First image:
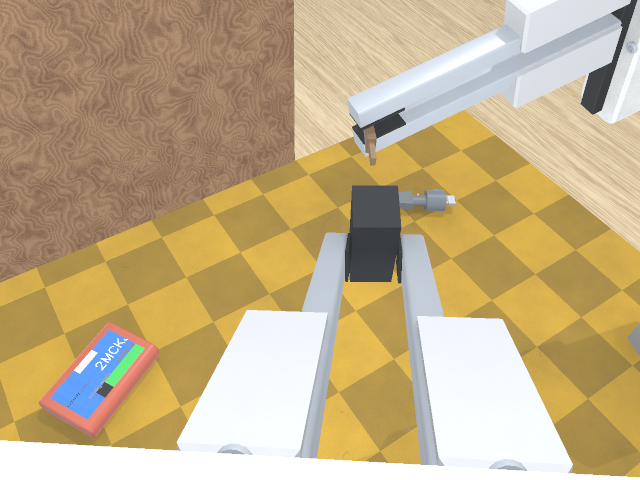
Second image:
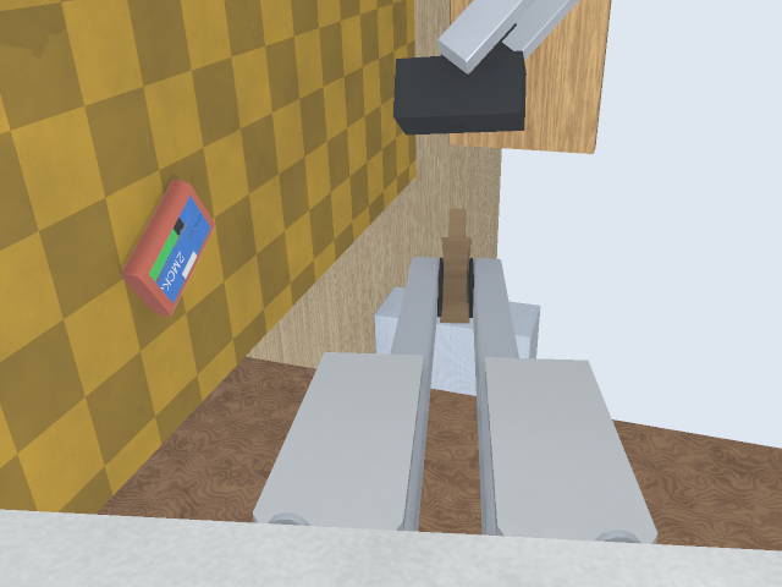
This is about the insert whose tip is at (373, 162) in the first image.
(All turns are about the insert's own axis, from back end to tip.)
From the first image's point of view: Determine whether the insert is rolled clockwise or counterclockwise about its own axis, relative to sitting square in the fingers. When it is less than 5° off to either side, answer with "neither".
clockwise
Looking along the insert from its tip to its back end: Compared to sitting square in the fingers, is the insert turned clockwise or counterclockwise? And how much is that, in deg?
clockwise, 10.9°
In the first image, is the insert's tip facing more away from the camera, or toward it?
toward
